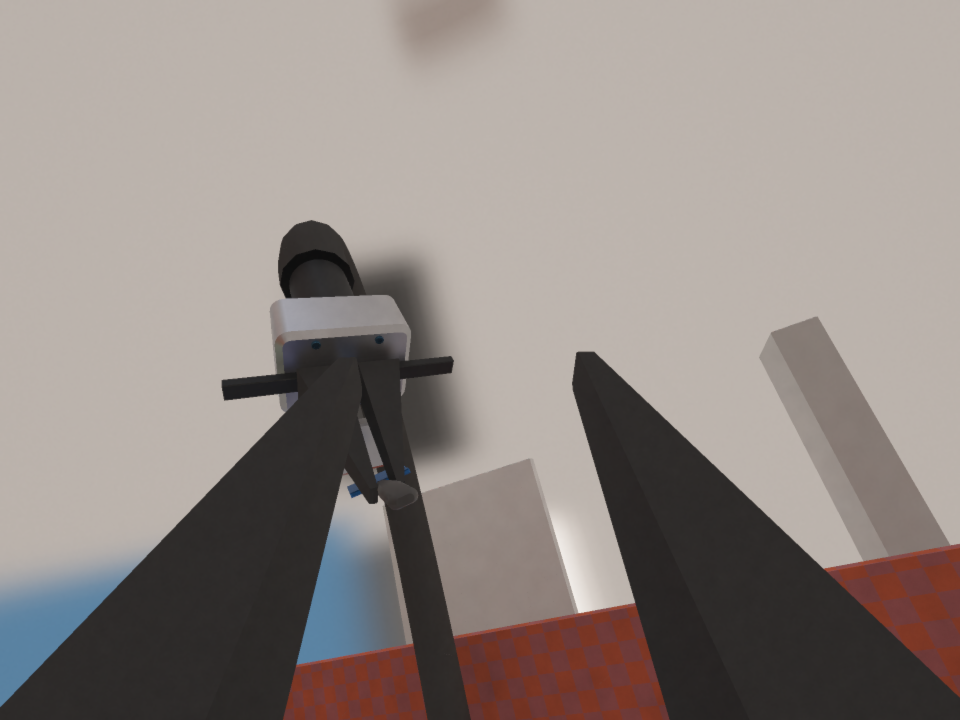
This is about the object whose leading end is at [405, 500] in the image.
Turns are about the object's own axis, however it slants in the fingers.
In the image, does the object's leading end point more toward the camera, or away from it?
toward

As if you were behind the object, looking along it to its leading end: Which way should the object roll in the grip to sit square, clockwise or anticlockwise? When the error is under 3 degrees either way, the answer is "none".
anticlockwise
